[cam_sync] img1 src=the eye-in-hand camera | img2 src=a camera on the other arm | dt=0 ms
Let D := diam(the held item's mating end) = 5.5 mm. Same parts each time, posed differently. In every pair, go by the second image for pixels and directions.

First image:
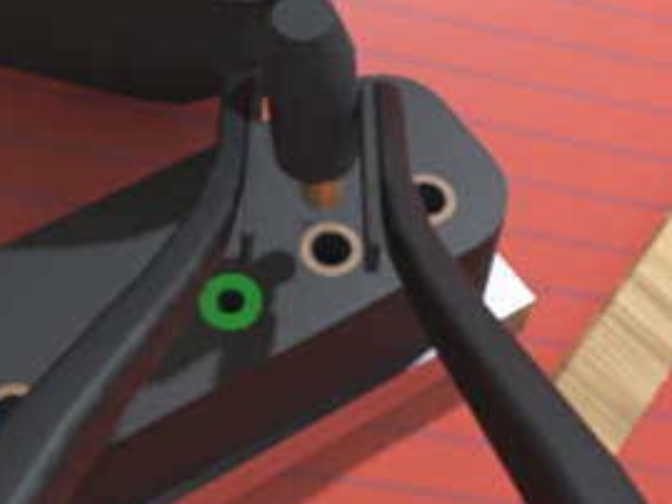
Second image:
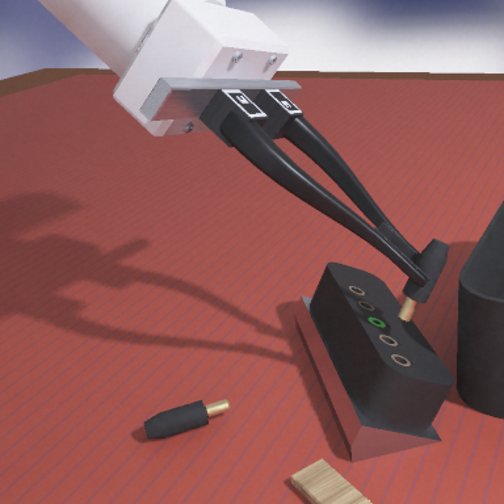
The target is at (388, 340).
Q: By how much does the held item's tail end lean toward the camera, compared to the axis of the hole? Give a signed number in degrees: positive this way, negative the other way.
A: -4.0
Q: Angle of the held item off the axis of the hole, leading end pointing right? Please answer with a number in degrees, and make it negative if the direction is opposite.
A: -0.3
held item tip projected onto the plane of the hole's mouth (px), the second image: (392, 341)
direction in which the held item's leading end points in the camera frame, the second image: [-0.41, 0.87, 0.26]

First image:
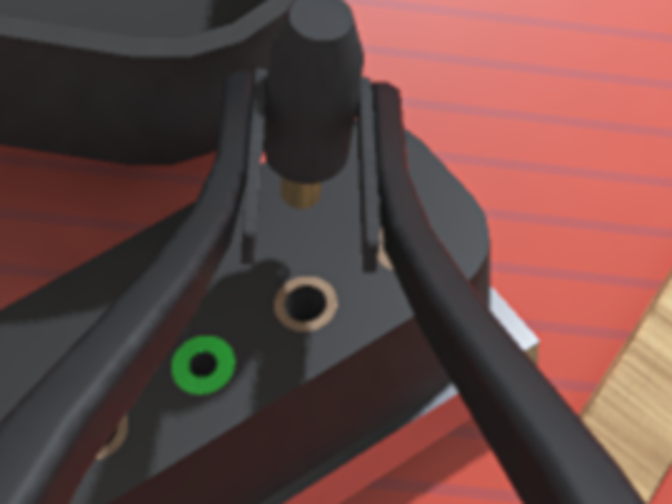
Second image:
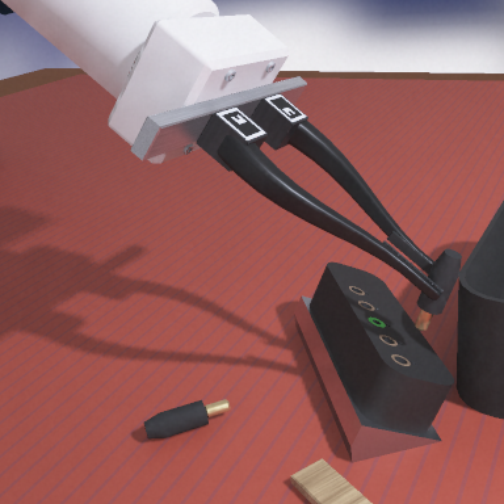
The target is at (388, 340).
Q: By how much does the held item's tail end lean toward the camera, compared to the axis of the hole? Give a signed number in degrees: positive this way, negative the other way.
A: 10.5
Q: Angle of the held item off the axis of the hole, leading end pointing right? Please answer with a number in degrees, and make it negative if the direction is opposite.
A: 2.6
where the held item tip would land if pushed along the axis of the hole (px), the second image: (408, 351)
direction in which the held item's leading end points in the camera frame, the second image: [-0.31, 0.82, 0.48]

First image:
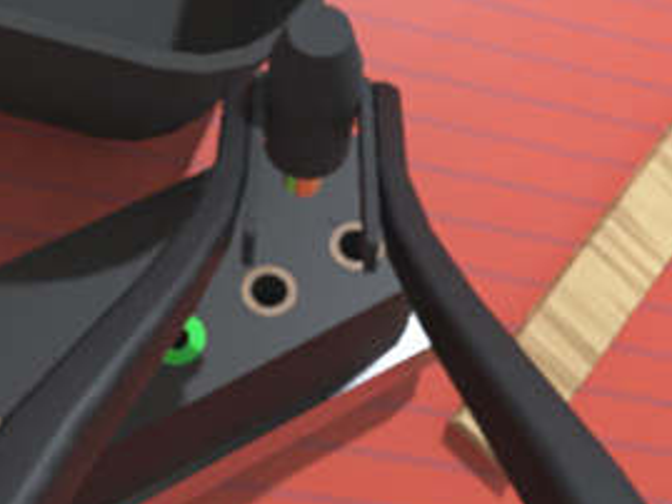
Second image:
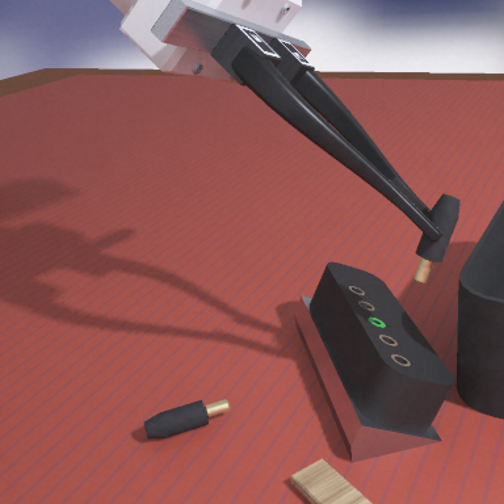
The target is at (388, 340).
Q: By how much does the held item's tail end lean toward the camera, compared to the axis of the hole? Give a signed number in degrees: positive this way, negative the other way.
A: -0.6
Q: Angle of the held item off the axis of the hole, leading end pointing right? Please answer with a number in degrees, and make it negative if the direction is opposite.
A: 5.0
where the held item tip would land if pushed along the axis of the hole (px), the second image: (388, 343)
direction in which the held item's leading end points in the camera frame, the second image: [-0.32, 0.90, 0.31]
